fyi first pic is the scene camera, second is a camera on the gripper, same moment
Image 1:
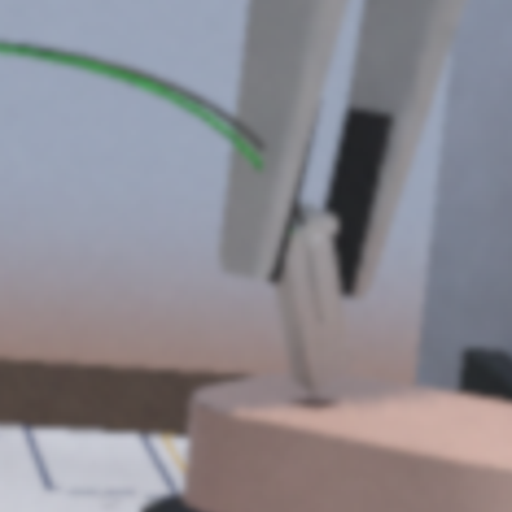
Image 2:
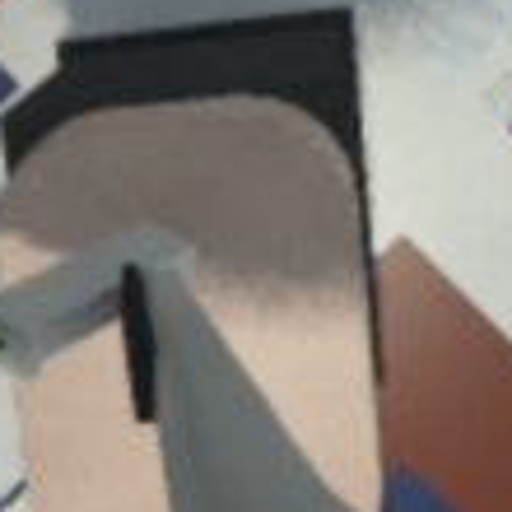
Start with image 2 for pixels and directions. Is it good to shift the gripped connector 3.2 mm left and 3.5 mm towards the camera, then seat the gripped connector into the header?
Not yet. That move goes the wrong way. Tilt the gripped connector's tail end 29° right and 22° towards the camera, pivoting on its tip. Twist it 19° counterclockwise, as seen from its tail end. Shift the gripped connector 3.2 mm left and 3.5 mm away from the camera. Then push it straight in.
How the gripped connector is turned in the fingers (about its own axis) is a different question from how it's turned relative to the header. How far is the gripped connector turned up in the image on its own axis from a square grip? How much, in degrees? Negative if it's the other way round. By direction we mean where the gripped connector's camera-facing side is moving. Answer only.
-6
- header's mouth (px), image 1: [314, 403]
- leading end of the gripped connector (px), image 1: [322, 373]
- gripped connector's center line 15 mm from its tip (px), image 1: [307, 287]
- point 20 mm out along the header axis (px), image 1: [330, 249]
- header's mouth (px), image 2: [132, 260]
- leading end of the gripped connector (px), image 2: [169, 249]
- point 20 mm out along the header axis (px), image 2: [107, 317]
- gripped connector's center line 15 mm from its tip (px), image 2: [70, 300]
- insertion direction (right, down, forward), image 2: [0.17, -0.25, 0.95]
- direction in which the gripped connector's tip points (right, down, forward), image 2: [0.70, -0.32, 0.64]
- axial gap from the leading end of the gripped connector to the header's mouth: 3.1 mm
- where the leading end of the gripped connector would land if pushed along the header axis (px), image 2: [172, 242]
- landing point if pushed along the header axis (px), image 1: [320, 396]
